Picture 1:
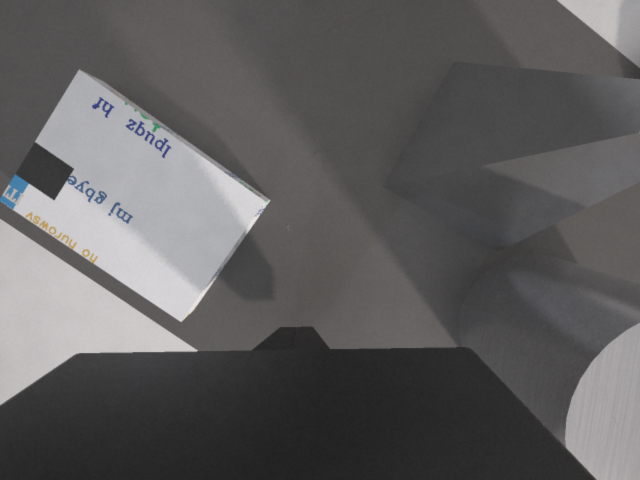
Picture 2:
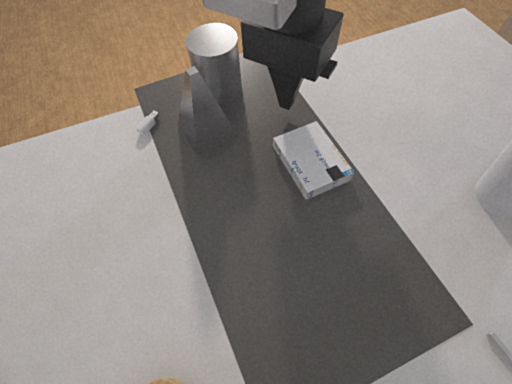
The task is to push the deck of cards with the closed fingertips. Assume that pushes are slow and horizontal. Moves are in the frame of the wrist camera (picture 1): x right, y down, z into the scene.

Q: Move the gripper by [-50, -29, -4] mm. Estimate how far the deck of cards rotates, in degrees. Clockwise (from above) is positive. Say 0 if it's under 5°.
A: 12

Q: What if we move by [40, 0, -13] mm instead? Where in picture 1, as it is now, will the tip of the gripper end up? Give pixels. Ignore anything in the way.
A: [401, 350]

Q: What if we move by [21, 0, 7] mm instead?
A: [347, 337]

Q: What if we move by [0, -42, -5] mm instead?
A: [296, 239]
